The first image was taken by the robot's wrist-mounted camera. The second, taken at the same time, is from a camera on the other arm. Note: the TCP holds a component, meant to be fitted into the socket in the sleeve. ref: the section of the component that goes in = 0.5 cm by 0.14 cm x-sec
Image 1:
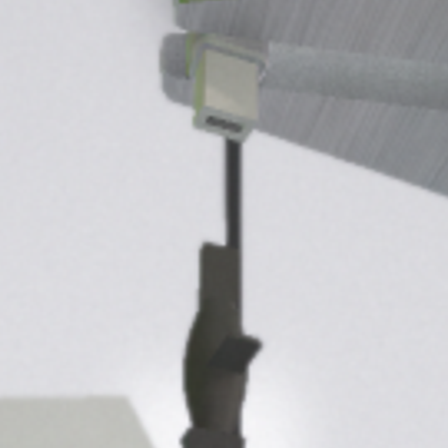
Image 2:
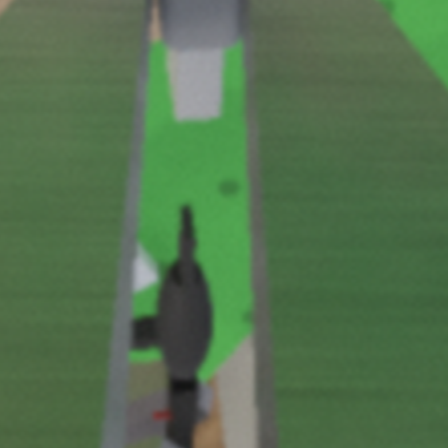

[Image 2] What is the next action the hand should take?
It's lined up and straight, so push it straight in.
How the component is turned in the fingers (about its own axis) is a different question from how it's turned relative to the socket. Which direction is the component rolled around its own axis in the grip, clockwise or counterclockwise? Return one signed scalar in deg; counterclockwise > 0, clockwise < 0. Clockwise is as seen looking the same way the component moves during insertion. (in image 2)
-19
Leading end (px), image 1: [219, 248]
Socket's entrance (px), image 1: [224, 124]
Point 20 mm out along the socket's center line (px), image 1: [220, 244]
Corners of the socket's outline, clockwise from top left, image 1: [208, 115], [244, 125], [239, 133], [204, 123]
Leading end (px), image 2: [188, 221]
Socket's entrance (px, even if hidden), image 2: [193, 89]
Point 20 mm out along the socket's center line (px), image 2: [188, 218]
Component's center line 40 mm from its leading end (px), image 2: [180, 417]
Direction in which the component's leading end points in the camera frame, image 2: [0.03, -0.80, -0.60]
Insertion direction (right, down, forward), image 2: [0.03, -0.80, -0.60]
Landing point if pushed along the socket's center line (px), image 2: [193, 89]
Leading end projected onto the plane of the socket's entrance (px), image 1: [224, 124]
